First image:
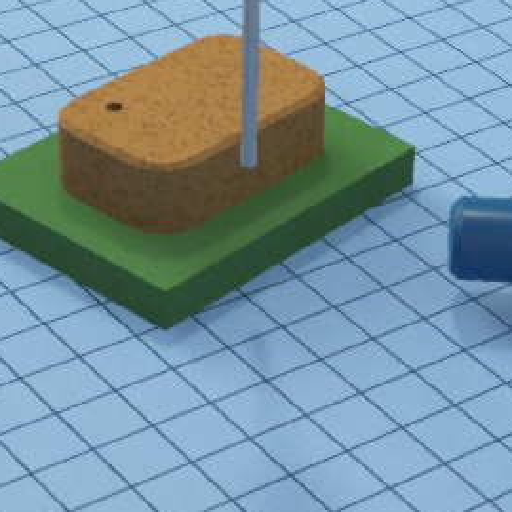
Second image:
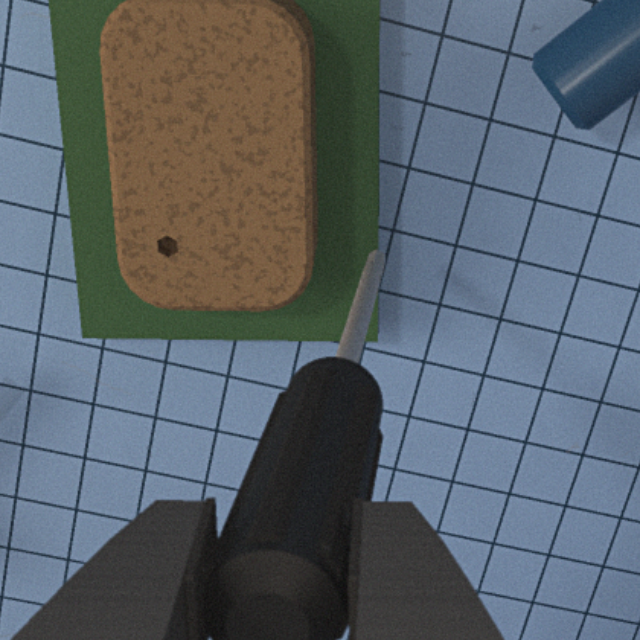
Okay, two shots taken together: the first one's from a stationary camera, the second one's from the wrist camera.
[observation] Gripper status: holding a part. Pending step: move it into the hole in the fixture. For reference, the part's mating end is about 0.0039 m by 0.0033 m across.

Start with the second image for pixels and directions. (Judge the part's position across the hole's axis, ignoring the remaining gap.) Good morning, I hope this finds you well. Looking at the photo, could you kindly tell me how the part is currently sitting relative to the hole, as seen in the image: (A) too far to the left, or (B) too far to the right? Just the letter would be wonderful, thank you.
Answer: B

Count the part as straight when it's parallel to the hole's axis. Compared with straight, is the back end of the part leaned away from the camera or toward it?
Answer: Toward the camera

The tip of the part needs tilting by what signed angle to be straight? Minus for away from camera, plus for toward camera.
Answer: +2°

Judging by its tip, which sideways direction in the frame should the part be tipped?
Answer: Left

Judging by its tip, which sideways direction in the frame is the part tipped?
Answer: Right
